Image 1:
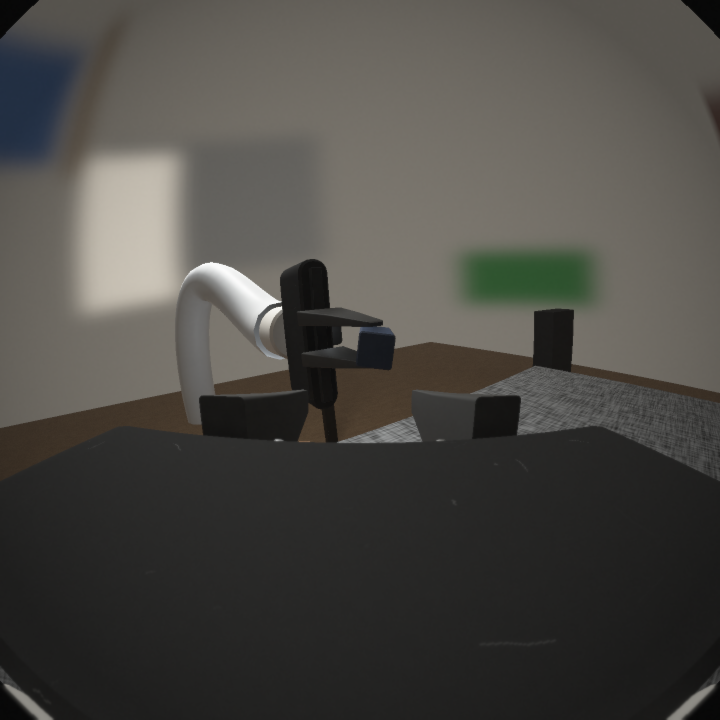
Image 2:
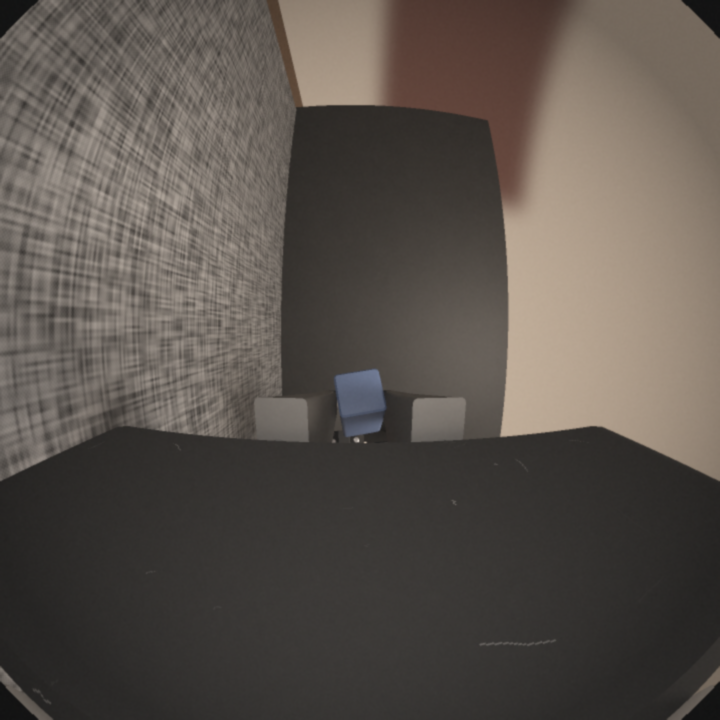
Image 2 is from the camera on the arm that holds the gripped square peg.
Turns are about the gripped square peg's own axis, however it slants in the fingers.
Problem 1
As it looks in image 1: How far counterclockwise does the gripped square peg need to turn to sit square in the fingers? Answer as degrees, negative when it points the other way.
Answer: 11
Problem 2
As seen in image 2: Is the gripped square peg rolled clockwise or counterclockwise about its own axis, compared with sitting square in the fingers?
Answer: counterclockwise
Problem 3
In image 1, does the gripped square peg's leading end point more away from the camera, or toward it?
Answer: toward
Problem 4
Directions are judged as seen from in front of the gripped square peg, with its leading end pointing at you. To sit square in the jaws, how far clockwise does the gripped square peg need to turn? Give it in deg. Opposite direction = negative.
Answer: -11
